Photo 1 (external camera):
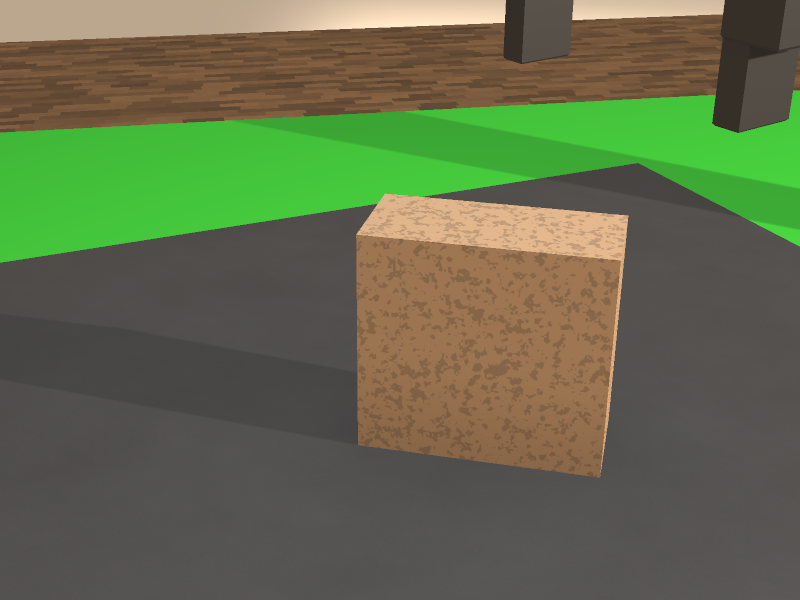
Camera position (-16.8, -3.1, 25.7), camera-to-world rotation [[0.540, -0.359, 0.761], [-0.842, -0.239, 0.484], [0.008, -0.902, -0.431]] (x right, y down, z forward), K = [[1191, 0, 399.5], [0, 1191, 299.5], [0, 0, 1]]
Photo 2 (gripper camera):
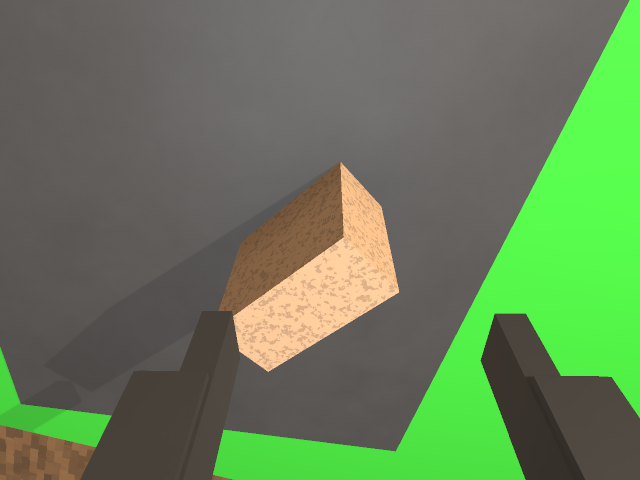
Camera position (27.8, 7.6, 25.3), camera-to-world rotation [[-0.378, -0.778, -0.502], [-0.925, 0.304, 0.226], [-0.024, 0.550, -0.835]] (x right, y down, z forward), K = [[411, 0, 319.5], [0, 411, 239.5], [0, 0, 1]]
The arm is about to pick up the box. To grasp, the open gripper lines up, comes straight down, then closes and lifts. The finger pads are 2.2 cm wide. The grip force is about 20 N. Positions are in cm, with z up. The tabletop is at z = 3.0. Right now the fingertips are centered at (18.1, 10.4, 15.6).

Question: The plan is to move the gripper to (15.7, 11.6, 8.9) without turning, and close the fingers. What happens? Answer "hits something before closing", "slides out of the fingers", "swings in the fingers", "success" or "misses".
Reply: hits something before closing
